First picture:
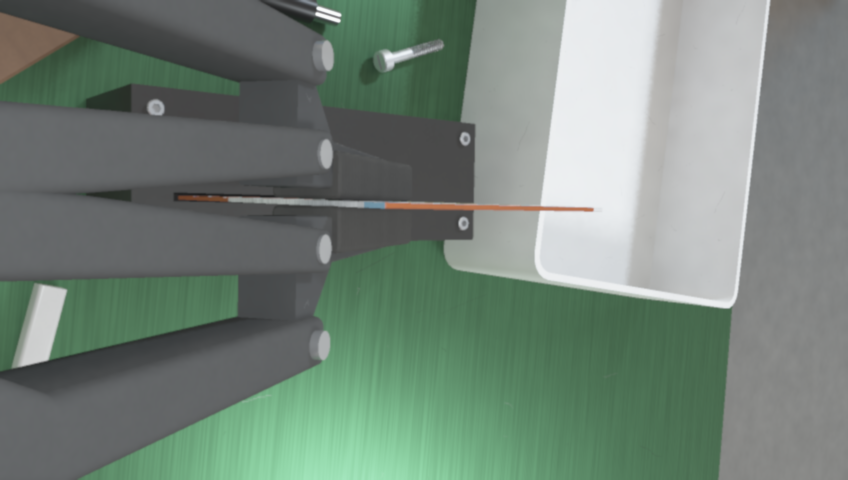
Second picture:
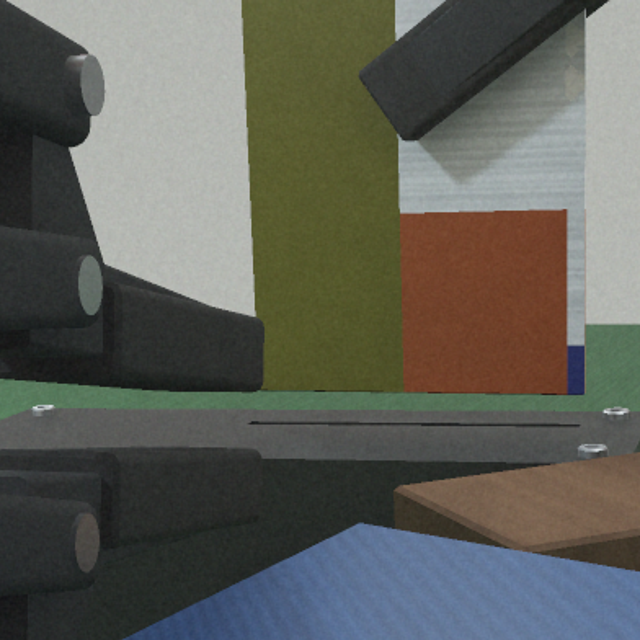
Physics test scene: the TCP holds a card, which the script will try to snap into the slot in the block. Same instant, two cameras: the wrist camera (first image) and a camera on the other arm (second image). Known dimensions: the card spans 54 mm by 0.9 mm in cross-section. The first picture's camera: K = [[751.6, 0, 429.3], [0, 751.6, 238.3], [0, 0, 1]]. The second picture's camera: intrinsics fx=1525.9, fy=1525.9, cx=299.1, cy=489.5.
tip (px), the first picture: (278, 199)
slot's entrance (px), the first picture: (273, 199)
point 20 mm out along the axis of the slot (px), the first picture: (311, 199)
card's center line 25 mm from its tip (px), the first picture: (327, 201)
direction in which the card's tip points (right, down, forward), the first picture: [-0.63, -0.06, 0.77]
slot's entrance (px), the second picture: (408, 424)
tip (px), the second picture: (416, 392)
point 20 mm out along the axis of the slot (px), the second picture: (404, 301)
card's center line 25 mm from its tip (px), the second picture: (413, 236)
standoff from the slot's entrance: 5.2 mm
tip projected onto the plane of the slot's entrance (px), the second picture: (417, 424)
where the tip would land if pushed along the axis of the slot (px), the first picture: (268, 199)

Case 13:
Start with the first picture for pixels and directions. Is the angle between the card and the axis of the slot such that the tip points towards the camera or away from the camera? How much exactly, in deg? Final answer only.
1° away

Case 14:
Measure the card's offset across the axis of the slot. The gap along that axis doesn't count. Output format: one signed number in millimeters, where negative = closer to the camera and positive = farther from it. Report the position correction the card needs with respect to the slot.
1.4

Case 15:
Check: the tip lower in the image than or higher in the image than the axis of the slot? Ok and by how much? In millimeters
0.2 mm lower

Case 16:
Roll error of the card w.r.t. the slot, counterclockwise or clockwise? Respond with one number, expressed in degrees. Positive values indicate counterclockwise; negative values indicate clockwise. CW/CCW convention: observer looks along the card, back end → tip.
0
